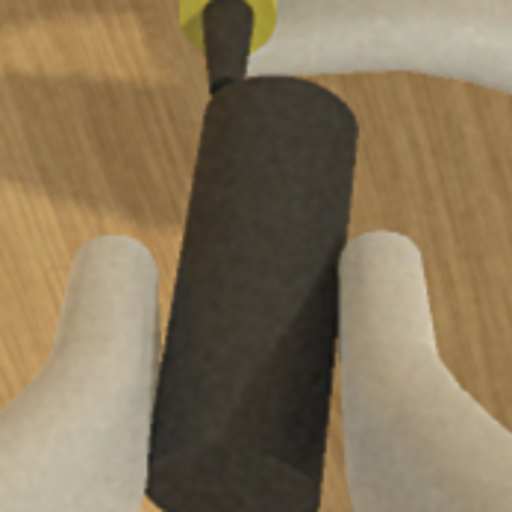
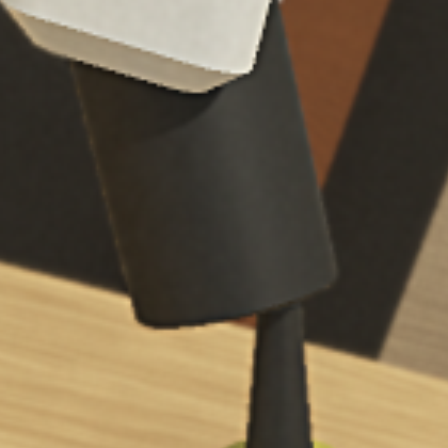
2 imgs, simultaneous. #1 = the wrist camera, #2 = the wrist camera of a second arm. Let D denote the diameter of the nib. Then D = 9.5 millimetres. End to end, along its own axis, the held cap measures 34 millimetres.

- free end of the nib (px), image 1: x=226, y=91
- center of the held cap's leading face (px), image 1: x=281, y=124
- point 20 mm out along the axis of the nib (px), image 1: x=222, y=249
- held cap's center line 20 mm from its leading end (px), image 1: x=253, y=326
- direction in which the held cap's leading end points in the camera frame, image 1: [0.10, -0.81, 0.58]
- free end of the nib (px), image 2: x=279, y=304
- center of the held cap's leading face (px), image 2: x=237, y=300
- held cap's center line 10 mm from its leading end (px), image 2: x=200, y=140
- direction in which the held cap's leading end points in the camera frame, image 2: [0.20, 0.92, 0.33]
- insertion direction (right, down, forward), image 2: [-0.03, 0.89, 0.45]
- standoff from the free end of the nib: 1.7 mm
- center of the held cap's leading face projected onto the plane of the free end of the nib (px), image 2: x=238, y=326
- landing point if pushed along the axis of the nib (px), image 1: x=281, y=112
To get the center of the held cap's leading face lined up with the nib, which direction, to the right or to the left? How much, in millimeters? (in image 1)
4.5 mm left
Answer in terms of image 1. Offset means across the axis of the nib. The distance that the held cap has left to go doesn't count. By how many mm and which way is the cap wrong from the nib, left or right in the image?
4.5 mm right
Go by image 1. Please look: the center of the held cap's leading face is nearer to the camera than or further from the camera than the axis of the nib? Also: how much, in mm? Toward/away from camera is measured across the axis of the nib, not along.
2.1 mm further
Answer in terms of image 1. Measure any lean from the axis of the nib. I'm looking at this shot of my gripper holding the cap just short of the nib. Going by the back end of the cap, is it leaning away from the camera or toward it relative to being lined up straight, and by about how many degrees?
Away from the camera, 13.6°
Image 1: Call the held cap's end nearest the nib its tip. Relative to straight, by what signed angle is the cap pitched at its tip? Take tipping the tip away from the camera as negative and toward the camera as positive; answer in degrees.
+13.6°
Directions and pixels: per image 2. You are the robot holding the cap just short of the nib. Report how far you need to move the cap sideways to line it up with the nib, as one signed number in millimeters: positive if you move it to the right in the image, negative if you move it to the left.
+2.6 mm
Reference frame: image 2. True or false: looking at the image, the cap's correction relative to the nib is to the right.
True
